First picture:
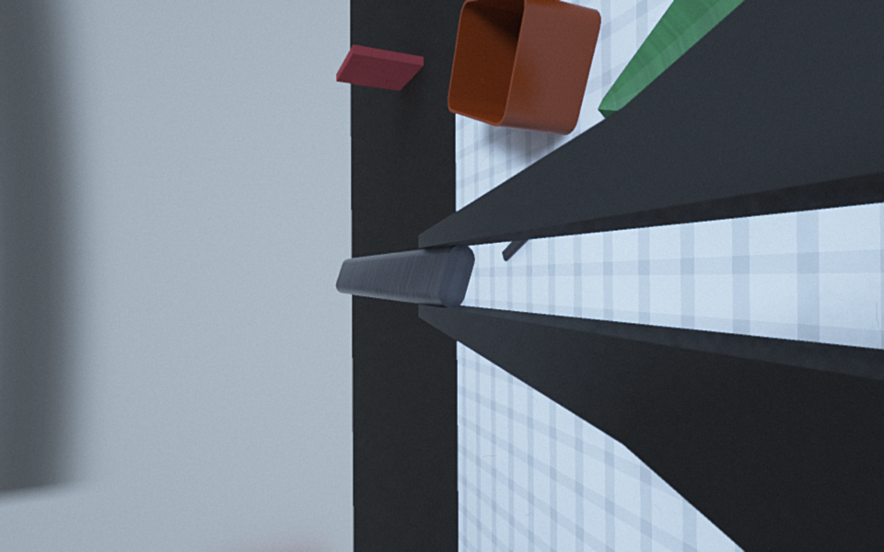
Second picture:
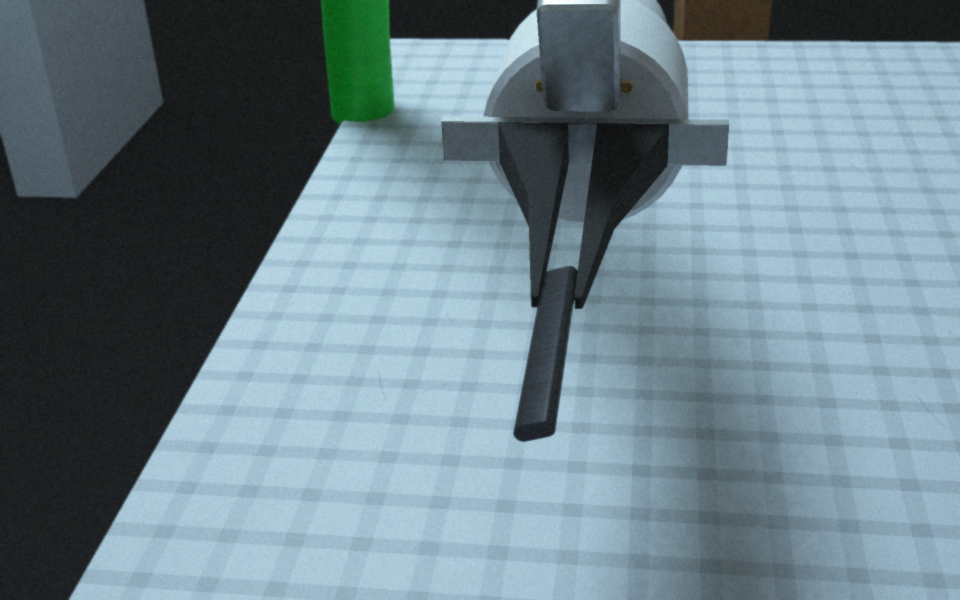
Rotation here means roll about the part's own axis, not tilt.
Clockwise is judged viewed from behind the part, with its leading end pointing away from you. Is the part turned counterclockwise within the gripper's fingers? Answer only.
no
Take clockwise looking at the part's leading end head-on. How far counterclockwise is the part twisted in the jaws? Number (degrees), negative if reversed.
+18
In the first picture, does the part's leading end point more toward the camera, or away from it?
away
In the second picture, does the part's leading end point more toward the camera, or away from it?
toward
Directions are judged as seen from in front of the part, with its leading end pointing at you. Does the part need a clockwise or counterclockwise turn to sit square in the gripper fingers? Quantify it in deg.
clockwise, 18 degrees
